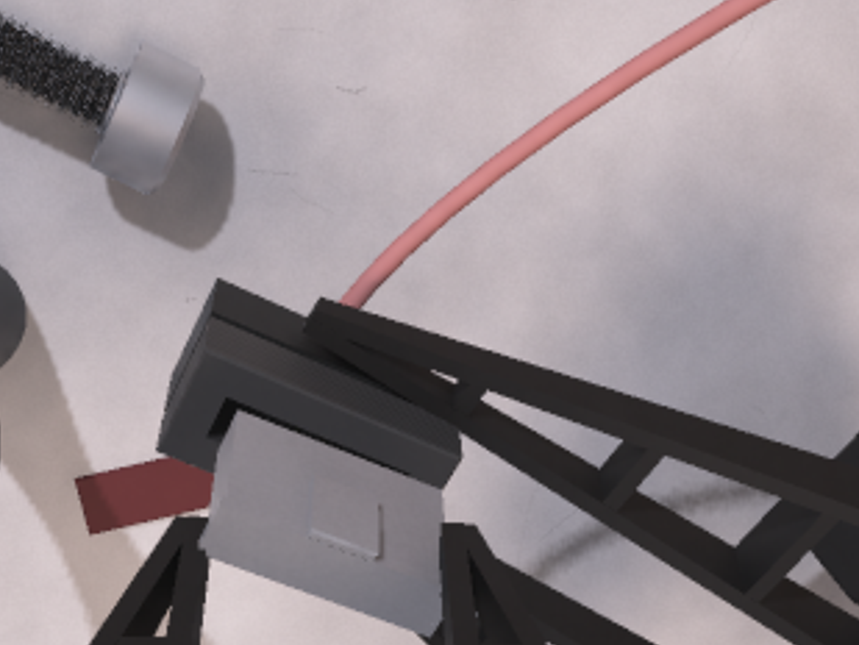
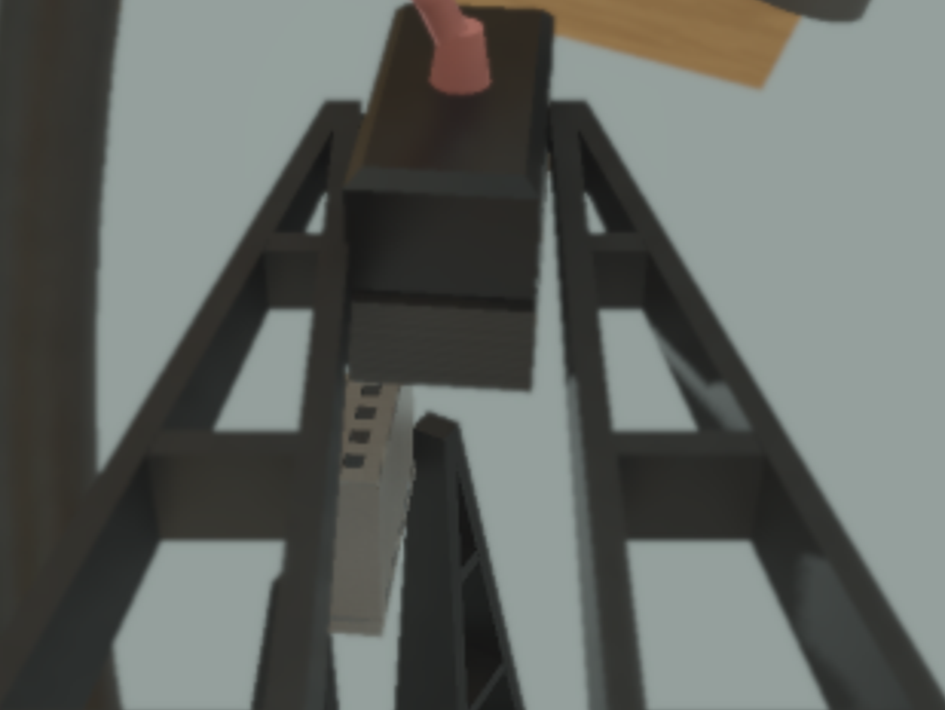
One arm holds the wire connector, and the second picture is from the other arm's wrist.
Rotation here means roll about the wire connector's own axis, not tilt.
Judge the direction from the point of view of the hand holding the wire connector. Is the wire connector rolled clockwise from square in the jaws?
Yes

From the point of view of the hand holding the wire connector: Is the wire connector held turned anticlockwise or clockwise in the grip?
Clockwise

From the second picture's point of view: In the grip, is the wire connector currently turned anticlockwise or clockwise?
Anticlockwise

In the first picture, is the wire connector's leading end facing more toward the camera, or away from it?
Away

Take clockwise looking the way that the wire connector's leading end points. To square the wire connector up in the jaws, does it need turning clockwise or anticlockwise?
Anticlockwise
